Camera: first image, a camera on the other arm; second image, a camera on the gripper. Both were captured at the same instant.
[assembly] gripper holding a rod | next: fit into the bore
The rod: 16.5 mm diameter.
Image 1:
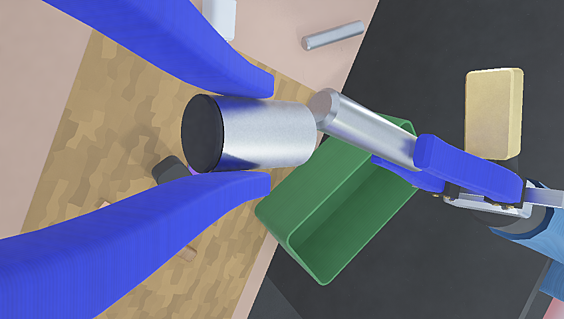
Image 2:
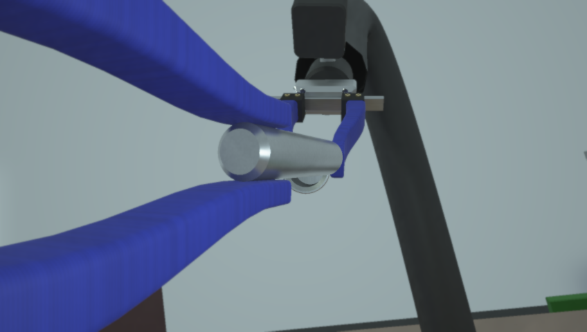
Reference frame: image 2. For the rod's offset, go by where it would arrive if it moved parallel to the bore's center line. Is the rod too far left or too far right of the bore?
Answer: right
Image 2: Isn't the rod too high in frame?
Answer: Yes
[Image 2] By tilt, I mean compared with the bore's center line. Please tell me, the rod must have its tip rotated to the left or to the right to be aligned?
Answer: To the left.
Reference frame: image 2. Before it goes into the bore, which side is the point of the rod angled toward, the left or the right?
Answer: It's angled toward the right.
